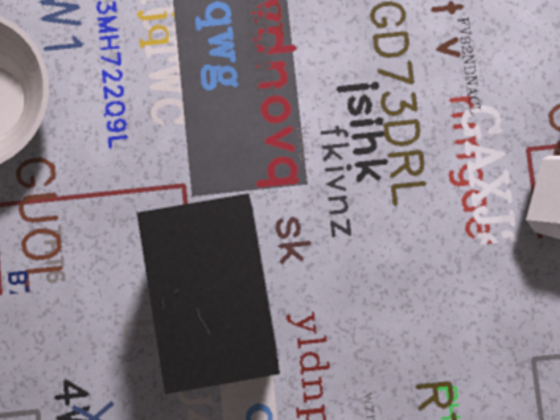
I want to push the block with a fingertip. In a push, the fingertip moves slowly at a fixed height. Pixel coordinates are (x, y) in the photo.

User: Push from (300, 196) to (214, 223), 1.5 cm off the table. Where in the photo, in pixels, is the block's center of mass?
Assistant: (214, 288)

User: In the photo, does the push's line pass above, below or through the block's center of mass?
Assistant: Above it

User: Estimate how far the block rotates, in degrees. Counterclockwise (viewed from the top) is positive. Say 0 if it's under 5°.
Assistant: 21
